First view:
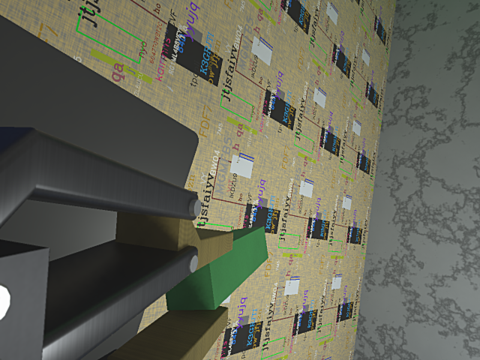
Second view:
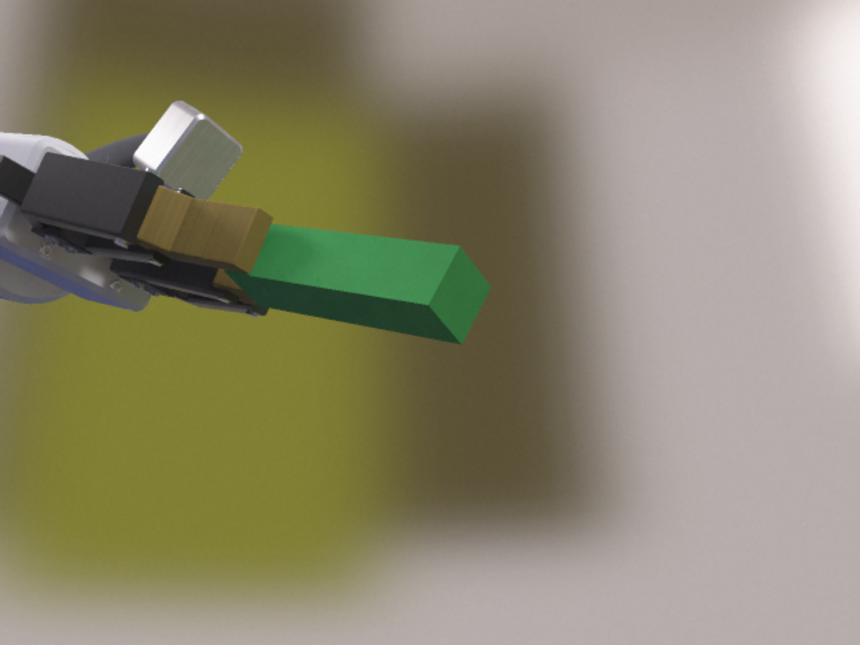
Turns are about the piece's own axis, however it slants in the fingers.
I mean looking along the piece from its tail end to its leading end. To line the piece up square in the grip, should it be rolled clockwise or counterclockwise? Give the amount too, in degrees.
Clockwise, 12 degrees

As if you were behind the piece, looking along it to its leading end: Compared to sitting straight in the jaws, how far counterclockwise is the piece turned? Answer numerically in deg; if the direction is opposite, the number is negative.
12

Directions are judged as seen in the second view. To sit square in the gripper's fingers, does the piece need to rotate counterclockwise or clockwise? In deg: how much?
Counterclockwise, 12 degrees
